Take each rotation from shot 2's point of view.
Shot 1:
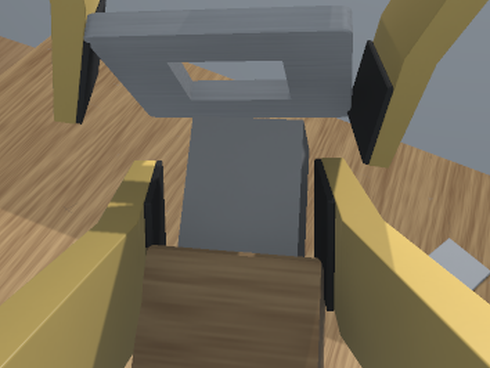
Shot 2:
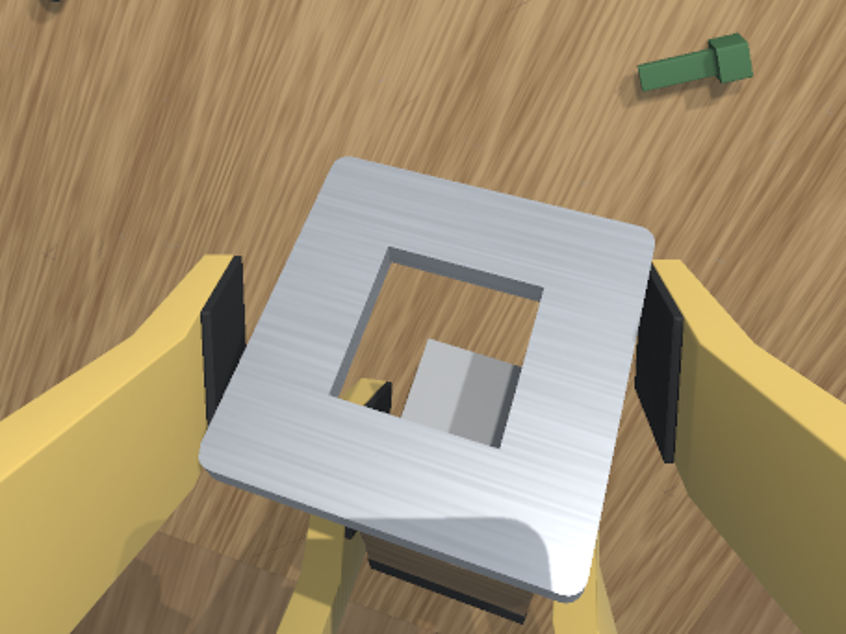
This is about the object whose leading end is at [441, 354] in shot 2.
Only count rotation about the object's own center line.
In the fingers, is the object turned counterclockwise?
no
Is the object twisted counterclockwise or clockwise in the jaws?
clockwise
